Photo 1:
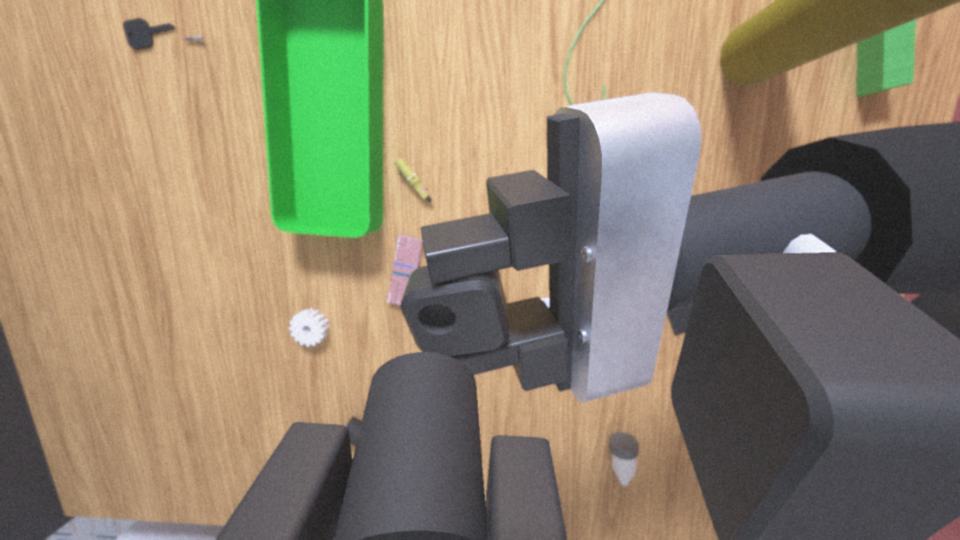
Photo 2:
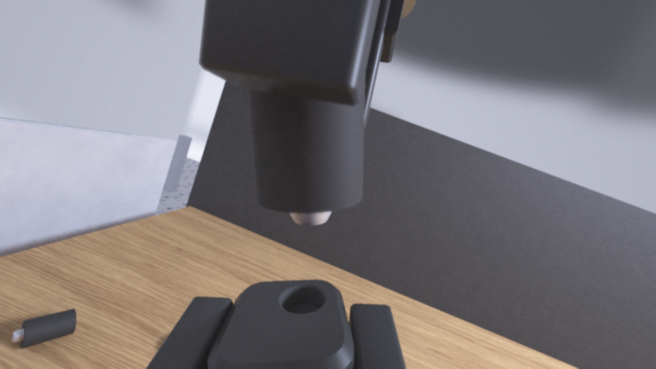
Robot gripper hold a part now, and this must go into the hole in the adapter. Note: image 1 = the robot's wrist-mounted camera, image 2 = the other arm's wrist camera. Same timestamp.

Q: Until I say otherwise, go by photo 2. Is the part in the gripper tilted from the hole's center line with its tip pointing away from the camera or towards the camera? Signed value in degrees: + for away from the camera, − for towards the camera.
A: 5
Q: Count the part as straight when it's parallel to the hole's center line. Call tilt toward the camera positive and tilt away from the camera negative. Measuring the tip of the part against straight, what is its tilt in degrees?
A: -5°
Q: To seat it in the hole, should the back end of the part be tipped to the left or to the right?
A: right
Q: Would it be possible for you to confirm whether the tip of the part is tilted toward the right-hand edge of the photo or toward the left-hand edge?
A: It is tilted toward the right-hand edge.
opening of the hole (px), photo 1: x=437, y=319
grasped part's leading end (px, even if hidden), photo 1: x=425, y=369
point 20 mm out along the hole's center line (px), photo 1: x=428, y=368
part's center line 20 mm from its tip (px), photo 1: x=420, y=441
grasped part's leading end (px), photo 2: x=310, y=219
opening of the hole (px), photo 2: x=303, y=297
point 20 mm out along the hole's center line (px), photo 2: x=302, y=227
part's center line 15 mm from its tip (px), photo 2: x=309, y=161
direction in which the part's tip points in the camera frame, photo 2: [0.01, 0.98, 0.22]
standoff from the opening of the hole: 22.3 mm
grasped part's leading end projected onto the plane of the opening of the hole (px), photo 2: x=310, y=298
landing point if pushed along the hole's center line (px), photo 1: x=436, y=314
